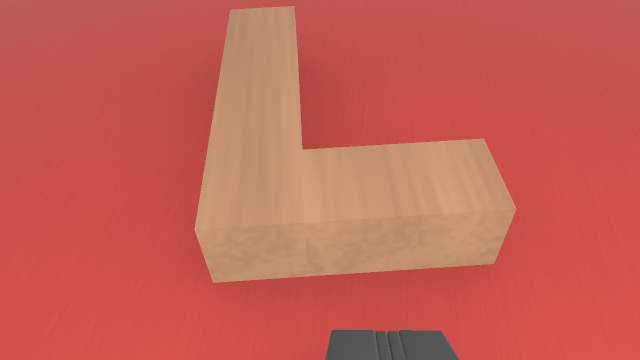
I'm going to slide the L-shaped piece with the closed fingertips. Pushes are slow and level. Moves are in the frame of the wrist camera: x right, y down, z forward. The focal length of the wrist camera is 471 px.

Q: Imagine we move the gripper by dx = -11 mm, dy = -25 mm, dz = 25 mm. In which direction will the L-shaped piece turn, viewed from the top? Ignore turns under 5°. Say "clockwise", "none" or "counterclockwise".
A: none
